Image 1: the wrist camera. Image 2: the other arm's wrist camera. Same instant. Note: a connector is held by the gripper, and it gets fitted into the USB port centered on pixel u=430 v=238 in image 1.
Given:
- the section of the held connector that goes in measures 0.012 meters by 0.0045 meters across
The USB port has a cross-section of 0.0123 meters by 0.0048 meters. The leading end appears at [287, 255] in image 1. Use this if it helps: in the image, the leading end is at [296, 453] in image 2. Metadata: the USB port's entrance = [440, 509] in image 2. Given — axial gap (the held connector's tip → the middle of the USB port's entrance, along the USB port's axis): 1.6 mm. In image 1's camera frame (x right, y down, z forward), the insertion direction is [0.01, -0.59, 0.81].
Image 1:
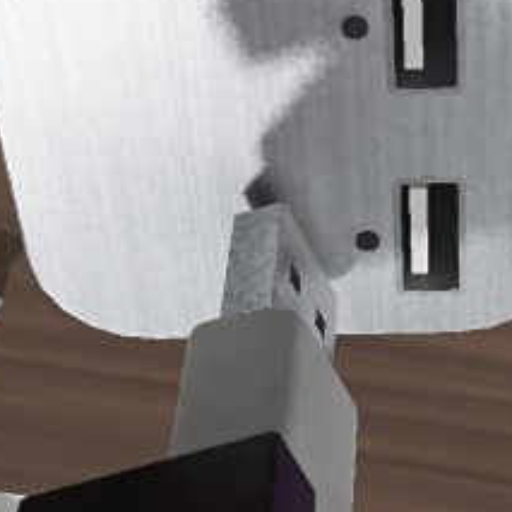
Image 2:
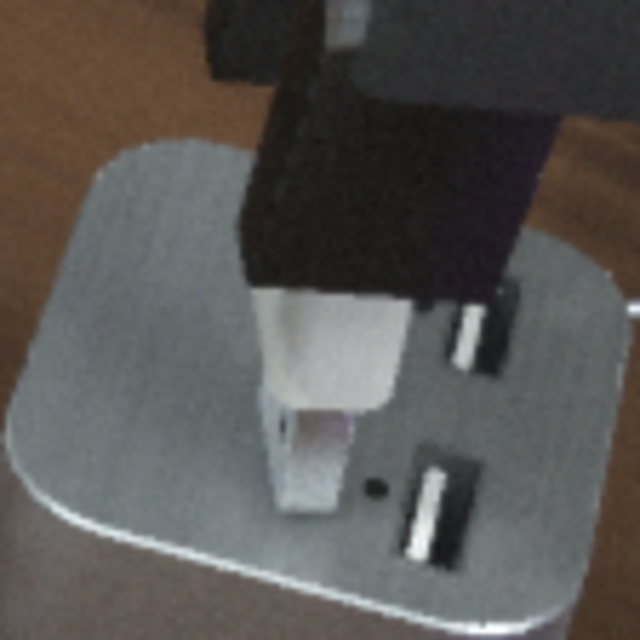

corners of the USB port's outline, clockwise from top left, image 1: [399, 183], [458, 182], [459, 289], [403, 290]
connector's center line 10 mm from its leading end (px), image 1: [277, 350]
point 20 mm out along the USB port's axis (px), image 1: [437, 433]
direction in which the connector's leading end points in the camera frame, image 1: [0.04, -0.61, 0.79]
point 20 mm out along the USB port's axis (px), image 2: [496, 319]
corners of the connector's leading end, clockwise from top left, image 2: [258, 396], [315, 397], [334, 512], [276, 512]
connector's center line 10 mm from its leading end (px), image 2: [315, 361]
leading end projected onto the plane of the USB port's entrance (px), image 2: [292, 468]
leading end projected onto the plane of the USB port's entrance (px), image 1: [288, 241]

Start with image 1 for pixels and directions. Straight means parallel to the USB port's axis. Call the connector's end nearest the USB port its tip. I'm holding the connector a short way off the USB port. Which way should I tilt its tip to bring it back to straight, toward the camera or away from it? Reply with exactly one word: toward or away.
away

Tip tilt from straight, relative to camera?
2° toward the camera.

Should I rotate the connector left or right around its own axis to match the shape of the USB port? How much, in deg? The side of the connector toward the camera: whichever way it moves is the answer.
18° right

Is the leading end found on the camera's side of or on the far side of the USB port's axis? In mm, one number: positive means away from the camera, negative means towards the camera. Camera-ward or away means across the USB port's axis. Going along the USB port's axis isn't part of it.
0.7

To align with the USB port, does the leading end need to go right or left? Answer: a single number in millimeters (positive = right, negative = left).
11.8

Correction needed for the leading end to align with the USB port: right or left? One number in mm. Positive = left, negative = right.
-11.8

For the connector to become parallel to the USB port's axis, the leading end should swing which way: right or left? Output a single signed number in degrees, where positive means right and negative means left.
-2

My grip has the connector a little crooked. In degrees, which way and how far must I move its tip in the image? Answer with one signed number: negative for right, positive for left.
2°
